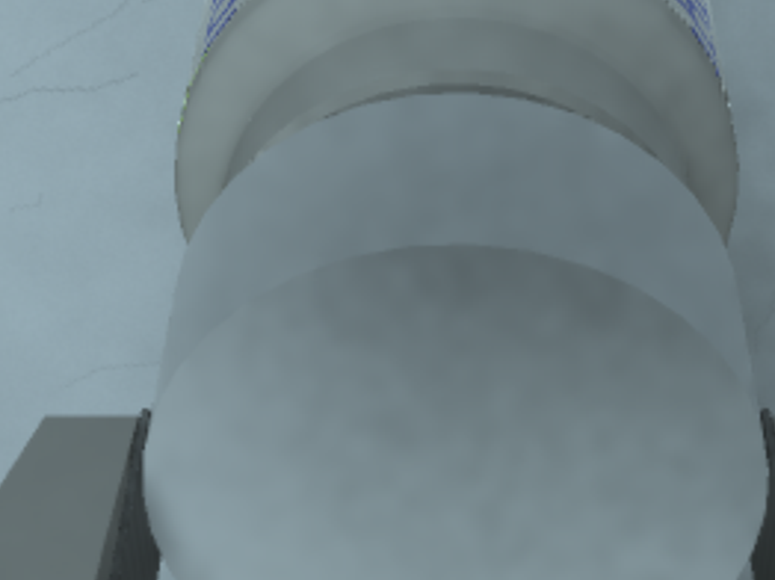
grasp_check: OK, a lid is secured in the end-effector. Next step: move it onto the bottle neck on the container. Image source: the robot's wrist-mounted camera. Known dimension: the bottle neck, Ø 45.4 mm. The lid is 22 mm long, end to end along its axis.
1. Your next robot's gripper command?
It's lined up and straight, so slide it straight on.

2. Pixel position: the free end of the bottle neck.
(456, 289)

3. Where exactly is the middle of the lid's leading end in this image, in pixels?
(456, 338)

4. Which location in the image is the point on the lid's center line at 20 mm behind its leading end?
(455, 487)

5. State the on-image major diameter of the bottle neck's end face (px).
468 px

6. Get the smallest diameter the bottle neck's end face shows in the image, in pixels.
379 px

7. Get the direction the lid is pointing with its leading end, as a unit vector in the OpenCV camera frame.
[0.00, -0.66, 0.75]

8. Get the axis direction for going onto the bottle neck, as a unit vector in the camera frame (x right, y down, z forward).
[0.00, -0.66, 0.75]

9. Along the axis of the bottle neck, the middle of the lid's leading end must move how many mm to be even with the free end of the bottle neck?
7.5 mm

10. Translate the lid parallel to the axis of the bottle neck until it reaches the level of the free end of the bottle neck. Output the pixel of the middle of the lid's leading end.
(456, 289)
